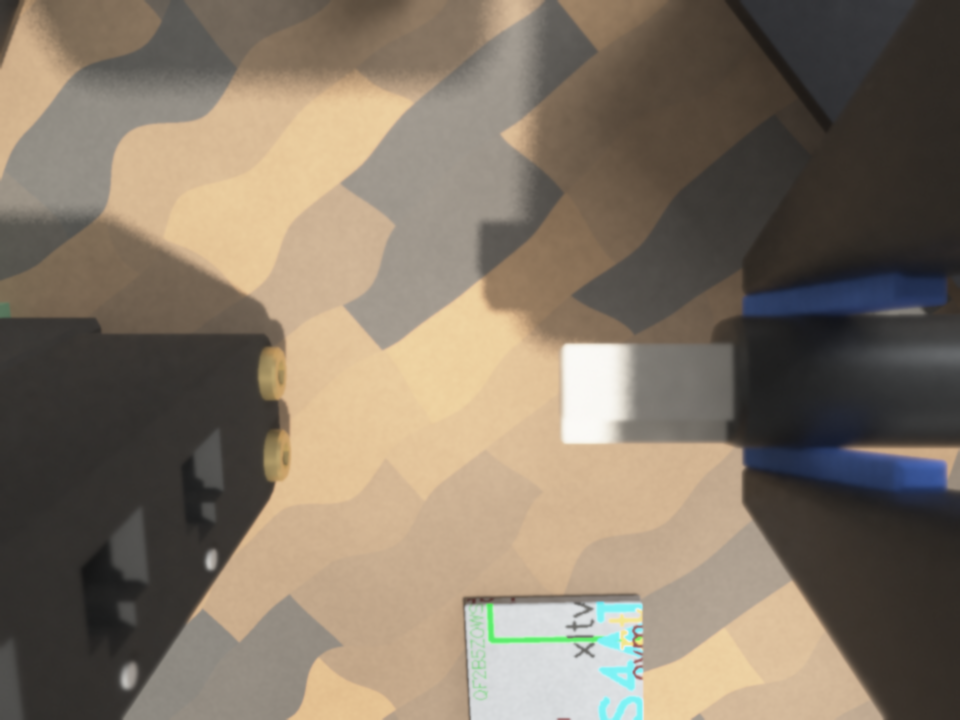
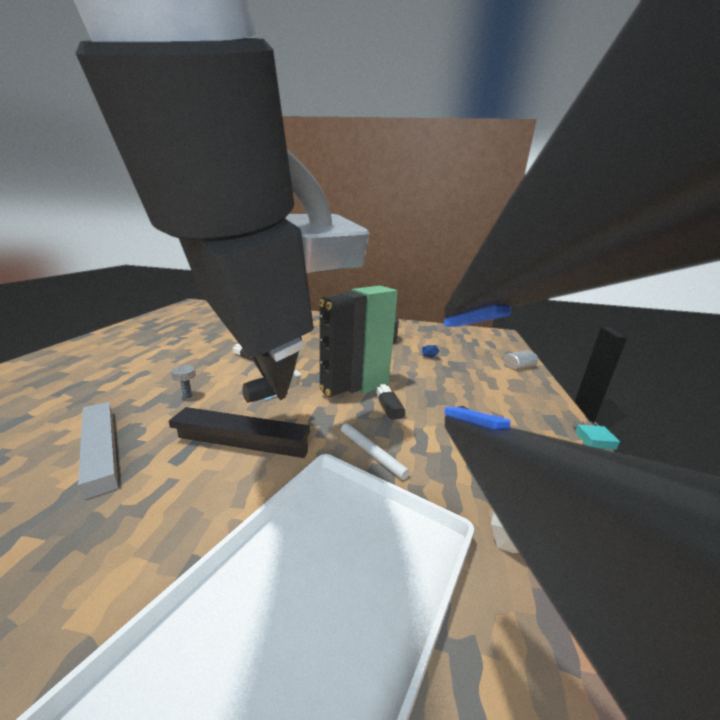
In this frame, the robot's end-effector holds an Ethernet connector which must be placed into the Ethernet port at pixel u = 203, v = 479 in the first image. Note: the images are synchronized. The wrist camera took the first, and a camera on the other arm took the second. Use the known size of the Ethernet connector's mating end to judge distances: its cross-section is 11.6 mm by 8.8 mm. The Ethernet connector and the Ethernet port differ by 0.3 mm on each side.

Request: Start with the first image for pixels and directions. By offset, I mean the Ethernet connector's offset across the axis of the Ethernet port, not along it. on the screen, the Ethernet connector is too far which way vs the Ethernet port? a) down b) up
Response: b

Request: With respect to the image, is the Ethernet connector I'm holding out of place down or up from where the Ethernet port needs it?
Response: up

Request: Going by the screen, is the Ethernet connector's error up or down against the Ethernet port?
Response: The error is up on the screen.

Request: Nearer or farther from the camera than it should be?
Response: nearer

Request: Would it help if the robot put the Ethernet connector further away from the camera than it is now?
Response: Yes
